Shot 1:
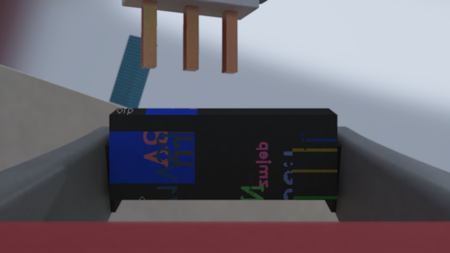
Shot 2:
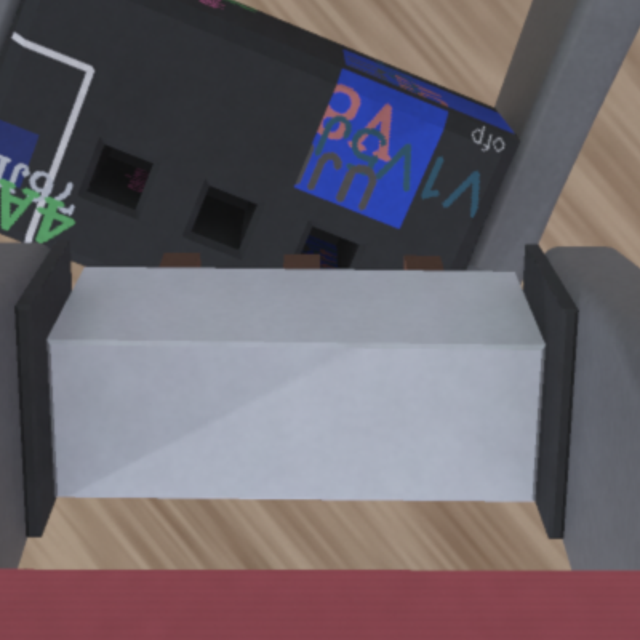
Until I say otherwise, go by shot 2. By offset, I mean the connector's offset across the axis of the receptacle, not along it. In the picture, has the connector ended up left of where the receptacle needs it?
No
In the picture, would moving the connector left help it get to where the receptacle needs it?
Yes
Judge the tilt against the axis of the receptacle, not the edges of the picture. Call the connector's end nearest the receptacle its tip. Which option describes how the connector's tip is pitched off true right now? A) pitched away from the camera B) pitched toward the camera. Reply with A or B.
B
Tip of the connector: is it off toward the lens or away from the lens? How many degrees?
Toward the lens, 2°
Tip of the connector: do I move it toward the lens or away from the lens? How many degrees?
Away from the lens, 2°
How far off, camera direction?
1.3 mm too far from the camera.
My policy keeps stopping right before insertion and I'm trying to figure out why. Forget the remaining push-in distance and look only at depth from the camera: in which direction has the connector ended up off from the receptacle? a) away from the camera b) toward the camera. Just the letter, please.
a
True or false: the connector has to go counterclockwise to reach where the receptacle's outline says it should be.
False.
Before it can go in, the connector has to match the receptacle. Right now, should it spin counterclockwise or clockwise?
clockwise
